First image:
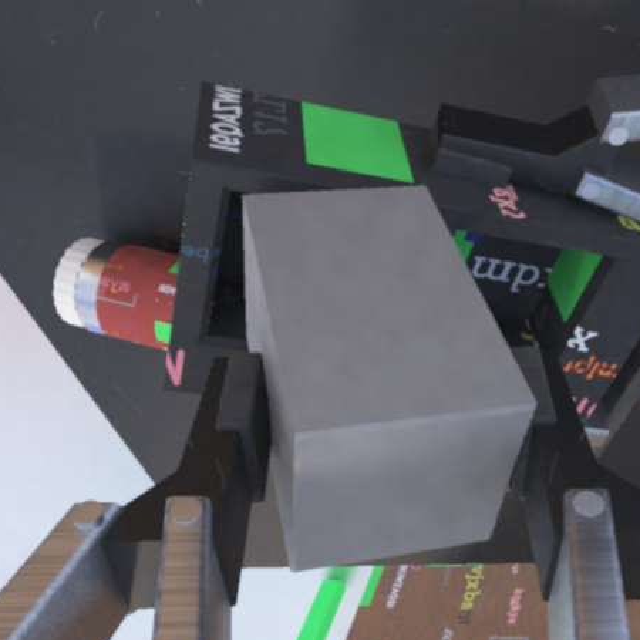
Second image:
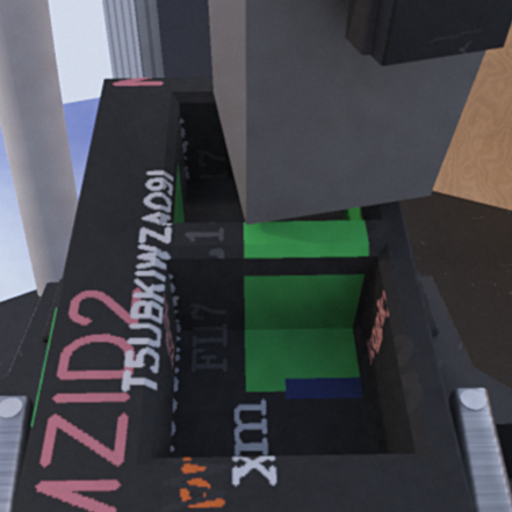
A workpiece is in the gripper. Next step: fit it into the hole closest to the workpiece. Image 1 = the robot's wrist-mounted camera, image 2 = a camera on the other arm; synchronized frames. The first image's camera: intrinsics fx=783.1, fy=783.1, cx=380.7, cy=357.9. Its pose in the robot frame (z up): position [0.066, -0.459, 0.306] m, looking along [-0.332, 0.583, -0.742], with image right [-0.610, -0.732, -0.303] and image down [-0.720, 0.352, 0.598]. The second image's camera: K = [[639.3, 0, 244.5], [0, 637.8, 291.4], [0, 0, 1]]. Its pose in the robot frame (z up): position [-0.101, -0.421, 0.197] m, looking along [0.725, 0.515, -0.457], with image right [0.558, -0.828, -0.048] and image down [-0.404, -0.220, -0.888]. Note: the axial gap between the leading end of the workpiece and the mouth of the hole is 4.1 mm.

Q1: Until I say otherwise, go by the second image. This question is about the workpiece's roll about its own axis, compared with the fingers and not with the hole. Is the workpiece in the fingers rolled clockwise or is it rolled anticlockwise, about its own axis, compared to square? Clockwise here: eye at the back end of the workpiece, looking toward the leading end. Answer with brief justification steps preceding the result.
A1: Across its leading end, its midline runs from (232, 156) to (396, 131)
Square in the fingers, that would run from (235, 163) to (392, 124)
So it's rolled about 7° clockwise
=> clockwise
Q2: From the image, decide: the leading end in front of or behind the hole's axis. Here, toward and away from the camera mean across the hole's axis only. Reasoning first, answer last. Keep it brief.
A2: The second image: leading end at (315, 143), hole at (266, 149)
The first image: leading end at (330, 262), hole at (307, 286)
Let g be the gap along the axis, d the offset away from the second image's camera, and s the offset to the right in the second image
s ≈ 11.3 mm
In the second image it looks 1.6 mm out along the axis: 0.78 g + 0.63 d - 0.03 s = 1.6
In the first image it looks 5.9 mm across the axis (right is positive): -0.93 d + 0.36 s = 5.9
Solving: g = 4.1 mm, d = -2.0 mm
=> in front
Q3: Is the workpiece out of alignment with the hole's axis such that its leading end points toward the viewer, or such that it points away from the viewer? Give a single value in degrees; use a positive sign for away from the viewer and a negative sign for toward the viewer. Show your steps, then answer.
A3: If it were straight, the workpiece would be seen about 52° from end-on
It's seen about 44° from end-on
Its back end leans 52 - 44 = 8° toward the viewer, so its leading end points away from the viewer
=> +8
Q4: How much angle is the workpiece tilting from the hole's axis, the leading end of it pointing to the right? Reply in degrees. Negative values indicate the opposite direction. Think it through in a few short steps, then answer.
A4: Leading end at (315, 143)
30 mm back along its center line: (330, 31)
If it were straight, that would be at (328, 19)
The difference has a component of 1.9 px to the right
At about 5.26 px/mm, that's 1.9 / 5.26 = 0.4 mm
Its back end leans asin(0.4 / 30) = 1° that way, so its leading end points to the left
=> -1
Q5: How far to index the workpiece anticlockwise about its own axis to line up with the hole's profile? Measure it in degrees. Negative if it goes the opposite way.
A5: -10
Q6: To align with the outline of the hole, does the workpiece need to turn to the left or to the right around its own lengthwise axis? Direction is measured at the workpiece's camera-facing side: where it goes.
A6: left
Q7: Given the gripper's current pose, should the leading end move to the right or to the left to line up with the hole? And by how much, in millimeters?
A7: 11.3 mm left
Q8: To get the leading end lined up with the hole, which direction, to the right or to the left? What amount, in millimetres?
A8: 11.3 mm left
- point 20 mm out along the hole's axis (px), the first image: (311, 340)
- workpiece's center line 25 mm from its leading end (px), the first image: (353, 333)
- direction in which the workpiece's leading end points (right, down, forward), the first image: [-0.24, -0.69, 0.68]
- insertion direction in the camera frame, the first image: [-0.11, -0.68, 0.72]
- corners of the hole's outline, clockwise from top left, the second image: (178, 96), (348, 93), (371, 213), (168, 216)
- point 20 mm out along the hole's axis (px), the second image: (268, 75)
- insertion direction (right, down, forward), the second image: [0.00, 0.62, 0.78]
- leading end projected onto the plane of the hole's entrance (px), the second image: (314, 157)
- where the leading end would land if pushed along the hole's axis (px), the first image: (329, 252)
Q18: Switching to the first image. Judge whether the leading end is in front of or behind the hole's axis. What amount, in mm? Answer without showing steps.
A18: 9.7 mm in front
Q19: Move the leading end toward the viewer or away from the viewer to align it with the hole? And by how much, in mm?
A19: 9.7 mm away
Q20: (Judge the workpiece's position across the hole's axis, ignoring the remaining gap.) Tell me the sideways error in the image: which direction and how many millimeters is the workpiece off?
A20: Right, 6.1 mm
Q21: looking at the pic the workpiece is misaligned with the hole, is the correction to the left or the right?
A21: to the left
